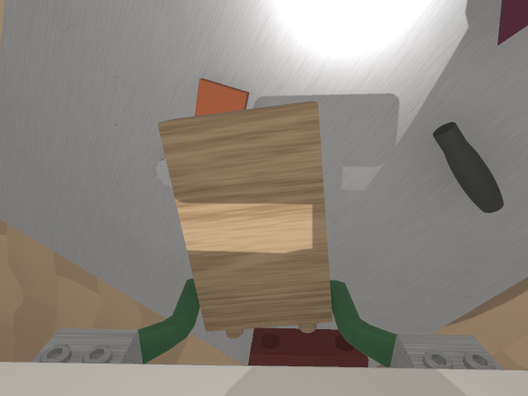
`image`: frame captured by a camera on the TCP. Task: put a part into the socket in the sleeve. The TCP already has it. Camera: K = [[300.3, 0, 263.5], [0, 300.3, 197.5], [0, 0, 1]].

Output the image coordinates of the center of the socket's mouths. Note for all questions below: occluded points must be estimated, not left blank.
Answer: [307, 341]
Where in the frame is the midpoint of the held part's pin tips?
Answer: [271, 330]
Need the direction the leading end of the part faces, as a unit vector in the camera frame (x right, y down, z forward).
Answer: [0.13, 0.94, 0.31]
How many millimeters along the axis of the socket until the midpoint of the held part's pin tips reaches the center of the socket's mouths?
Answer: 3.5 mm
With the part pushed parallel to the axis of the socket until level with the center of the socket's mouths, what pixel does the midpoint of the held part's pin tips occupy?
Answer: [271, 339]
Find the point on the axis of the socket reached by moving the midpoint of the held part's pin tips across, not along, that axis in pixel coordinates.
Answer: [307, 333]
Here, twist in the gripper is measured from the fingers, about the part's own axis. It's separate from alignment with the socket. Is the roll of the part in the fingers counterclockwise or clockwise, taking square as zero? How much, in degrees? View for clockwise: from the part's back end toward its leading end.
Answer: 2° clockwise
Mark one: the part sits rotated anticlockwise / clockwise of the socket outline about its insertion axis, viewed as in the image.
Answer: anticlockwise
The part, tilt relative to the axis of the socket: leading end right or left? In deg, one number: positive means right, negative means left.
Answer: 5
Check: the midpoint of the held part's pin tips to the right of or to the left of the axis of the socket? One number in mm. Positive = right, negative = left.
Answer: -11.5
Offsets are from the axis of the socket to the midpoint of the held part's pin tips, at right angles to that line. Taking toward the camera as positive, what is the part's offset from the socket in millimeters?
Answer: -0.7 mm
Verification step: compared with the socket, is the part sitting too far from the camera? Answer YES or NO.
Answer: YES
